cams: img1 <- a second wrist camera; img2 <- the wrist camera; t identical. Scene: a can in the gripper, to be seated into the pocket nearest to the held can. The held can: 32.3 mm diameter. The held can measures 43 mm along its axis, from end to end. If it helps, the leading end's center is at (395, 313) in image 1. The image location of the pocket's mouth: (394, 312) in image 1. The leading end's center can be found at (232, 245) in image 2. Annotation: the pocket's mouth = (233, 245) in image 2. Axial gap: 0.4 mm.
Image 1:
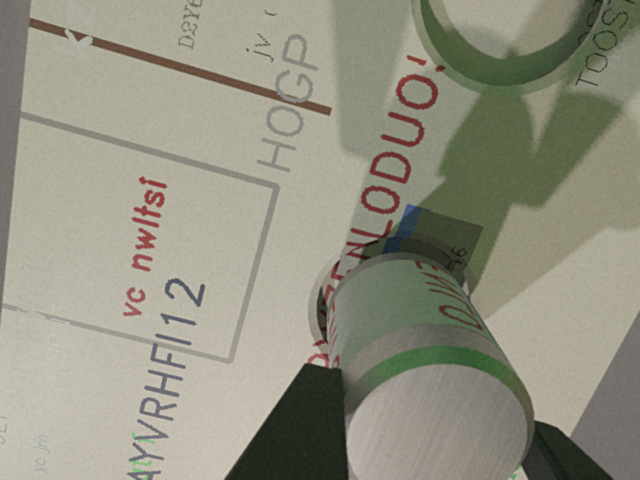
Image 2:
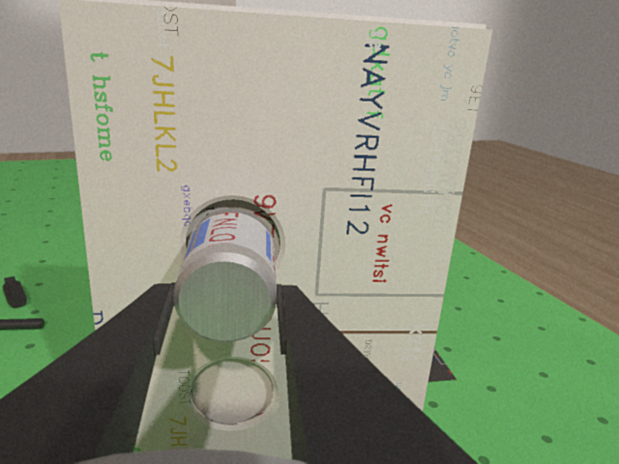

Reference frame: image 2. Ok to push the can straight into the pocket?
Yes. It's lined up and straight, so slide it straight in.
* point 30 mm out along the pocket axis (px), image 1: (416, 389)
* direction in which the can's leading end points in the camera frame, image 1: [-0.01, -0.33, 0.94]
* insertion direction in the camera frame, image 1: [0.00, -0.33, 0.94]
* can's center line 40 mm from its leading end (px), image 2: (225, 296)
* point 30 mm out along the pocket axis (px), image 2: (229, 280)
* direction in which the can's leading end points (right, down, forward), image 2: [-0.09, -0.38, 0.92]
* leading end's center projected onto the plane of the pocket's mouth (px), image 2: (232, 245)
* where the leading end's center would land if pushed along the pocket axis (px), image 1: (394, 312)
